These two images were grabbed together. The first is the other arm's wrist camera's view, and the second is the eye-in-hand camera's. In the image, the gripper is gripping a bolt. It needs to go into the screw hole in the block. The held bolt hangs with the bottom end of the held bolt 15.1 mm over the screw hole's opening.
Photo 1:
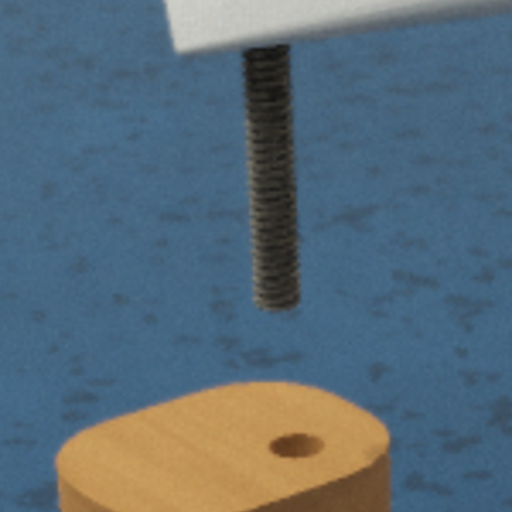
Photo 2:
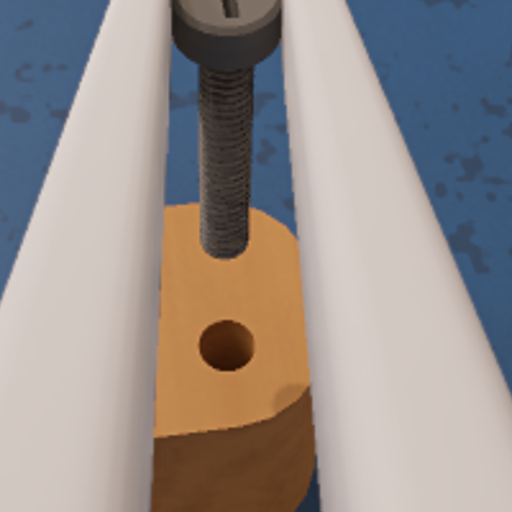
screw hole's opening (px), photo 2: (226, 345)
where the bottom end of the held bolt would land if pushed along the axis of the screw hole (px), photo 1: (283, 438)
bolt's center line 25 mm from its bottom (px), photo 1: (266, 64)
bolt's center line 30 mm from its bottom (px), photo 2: (226, 32)
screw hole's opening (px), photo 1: (296, 445)
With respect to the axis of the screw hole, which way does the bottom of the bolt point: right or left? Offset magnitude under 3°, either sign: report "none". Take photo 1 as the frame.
none
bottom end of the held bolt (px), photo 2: (224, 239)
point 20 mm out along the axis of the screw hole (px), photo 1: (289, 265)
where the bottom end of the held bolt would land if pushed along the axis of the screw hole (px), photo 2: (223, 325)
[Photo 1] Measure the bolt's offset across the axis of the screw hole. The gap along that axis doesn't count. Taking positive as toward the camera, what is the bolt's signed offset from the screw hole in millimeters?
-1.9 mm
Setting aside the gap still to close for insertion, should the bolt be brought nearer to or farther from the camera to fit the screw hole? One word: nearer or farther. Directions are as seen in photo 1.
nearer
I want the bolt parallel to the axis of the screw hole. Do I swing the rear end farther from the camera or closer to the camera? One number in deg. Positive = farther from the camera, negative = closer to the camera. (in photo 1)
0
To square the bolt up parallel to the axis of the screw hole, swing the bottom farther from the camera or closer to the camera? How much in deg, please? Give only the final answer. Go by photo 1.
0°
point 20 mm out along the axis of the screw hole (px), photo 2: (228, 230)
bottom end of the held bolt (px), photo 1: (277, 303)
